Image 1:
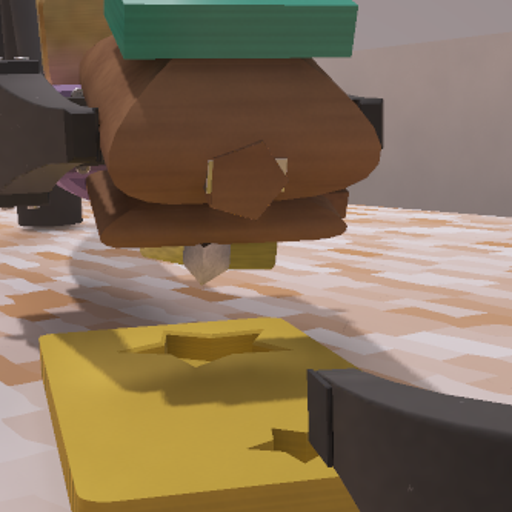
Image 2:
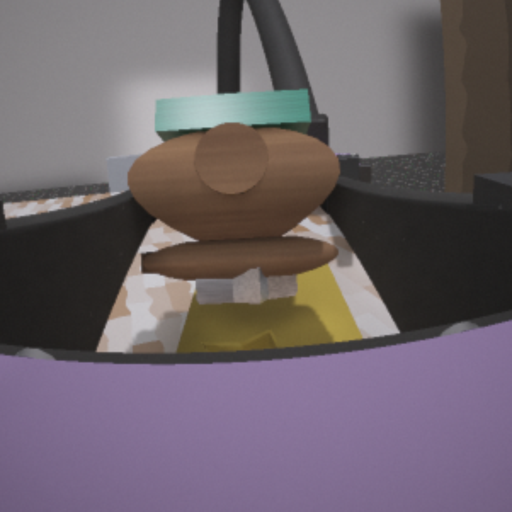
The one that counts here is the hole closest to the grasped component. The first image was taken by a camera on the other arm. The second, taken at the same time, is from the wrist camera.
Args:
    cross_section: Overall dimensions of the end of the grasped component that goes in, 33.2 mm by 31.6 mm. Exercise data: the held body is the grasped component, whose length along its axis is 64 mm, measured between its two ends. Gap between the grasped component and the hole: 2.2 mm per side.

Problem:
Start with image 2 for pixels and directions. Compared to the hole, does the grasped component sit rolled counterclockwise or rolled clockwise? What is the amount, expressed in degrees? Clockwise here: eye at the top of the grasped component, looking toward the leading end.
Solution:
0 degrees
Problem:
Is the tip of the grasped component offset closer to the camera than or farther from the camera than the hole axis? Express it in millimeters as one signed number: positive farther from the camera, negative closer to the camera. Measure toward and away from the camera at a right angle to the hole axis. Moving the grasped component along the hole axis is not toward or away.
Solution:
+3
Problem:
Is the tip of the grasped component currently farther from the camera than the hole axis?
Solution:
Yes
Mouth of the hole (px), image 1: (206, 344)
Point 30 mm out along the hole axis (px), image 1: (201, 227)
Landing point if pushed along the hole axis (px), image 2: (248, 357)
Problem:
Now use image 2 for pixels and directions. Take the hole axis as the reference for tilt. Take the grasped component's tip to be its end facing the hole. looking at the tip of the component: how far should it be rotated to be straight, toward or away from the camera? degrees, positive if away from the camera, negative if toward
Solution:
+21°
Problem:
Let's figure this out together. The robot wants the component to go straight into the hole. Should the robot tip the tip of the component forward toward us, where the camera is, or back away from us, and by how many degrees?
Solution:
Back away from us, 21 degrees.
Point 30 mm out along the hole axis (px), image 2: (246, 284)
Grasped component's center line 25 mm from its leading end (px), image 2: (239, 223)
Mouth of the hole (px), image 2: (251, 361)
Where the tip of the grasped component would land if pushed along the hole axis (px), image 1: (212, 346)
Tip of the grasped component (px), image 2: (244, 298)
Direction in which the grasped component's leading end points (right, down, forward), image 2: [0.07, 0.98, -0.19]
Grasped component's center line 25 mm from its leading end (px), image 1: (215, 158)
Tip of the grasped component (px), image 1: (209, 253)
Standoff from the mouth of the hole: 24 mm
